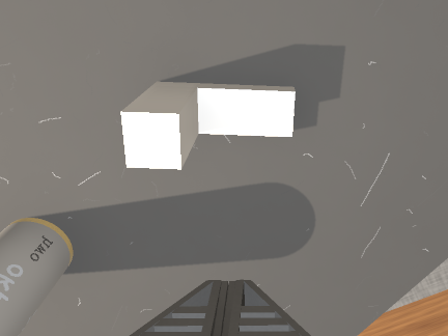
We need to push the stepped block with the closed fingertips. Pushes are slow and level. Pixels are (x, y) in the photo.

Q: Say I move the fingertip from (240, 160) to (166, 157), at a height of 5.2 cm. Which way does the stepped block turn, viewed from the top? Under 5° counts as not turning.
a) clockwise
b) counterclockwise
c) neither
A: a
